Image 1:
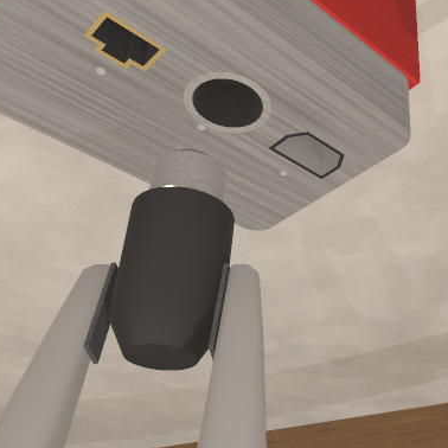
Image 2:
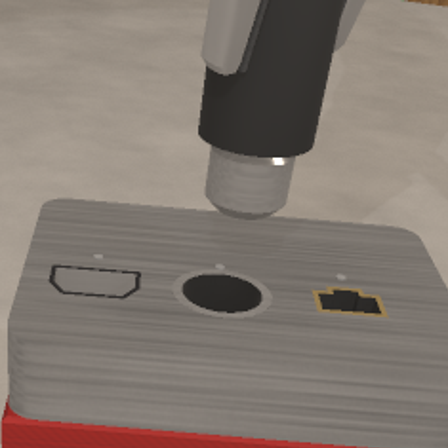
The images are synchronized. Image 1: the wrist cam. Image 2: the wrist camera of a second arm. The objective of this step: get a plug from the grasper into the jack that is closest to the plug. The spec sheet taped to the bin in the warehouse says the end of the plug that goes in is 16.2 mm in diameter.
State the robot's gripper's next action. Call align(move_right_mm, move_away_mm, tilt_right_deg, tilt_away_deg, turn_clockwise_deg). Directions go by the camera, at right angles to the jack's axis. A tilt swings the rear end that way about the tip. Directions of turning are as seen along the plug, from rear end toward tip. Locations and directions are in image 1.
align(5.9, -5.7, 0, 0, 0)
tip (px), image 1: (192, 164)
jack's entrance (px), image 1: (228, 104)
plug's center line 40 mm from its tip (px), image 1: (166, 325)
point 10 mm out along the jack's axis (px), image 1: (223, 137)
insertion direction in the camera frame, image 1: [0.00, -0.87, 0.50]
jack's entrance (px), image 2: (222, 292)
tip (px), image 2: (243, 208)
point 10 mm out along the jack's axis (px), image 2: (229, 247)
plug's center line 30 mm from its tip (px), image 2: (270, 45)
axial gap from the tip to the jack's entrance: 14.9 mm
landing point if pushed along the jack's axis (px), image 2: (232, 275)
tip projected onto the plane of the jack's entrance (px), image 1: (200, 115)

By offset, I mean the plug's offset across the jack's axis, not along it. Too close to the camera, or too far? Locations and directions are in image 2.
Too far.
